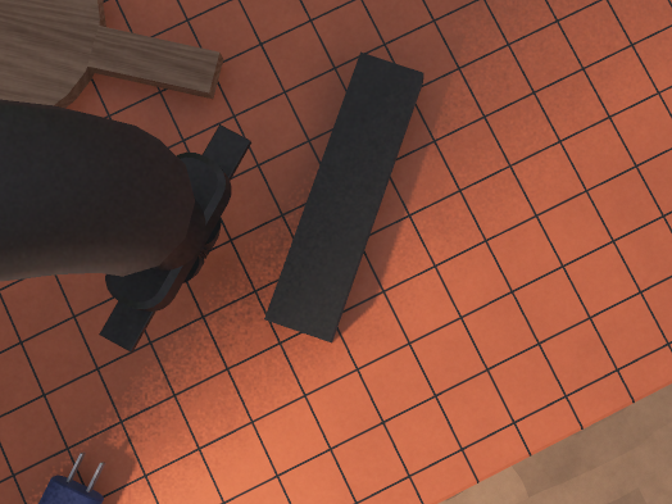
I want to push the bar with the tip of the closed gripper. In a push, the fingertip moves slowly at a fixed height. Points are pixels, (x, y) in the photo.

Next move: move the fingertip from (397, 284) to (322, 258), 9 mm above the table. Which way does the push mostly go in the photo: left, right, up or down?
left

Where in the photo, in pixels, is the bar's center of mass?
(346, 196)

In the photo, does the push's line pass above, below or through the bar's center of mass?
Below it

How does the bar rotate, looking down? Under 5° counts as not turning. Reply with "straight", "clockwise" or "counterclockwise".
clockwise
